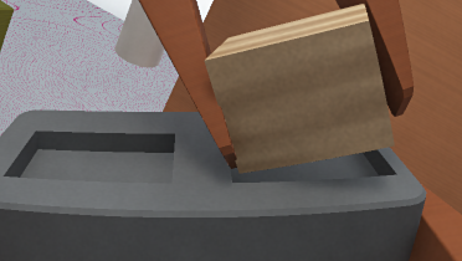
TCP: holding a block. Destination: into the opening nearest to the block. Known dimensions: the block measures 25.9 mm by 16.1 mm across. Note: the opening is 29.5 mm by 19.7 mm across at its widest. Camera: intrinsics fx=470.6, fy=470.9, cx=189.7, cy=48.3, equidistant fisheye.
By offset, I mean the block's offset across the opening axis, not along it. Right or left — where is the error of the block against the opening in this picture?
Right
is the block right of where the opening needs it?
yes
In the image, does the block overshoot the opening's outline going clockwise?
Yes.
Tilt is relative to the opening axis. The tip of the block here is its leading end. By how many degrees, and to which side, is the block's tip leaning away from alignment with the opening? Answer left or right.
18 degrees, right
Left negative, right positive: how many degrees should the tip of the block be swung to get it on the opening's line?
-18°
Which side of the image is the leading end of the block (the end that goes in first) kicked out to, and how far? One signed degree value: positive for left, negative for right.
-18°
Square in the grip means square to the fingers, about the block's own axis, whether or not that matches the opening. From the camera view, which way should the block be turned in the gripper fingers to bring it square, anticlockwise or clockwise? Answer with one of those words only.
anticlockwise
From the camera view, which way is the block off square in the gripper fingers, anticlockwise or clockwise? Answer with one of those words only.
clockwise
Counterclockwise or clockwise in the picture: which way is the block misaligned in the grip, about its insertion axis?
clockwise
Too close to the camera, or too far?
Too close.
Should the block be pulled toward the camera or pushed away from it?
pushed
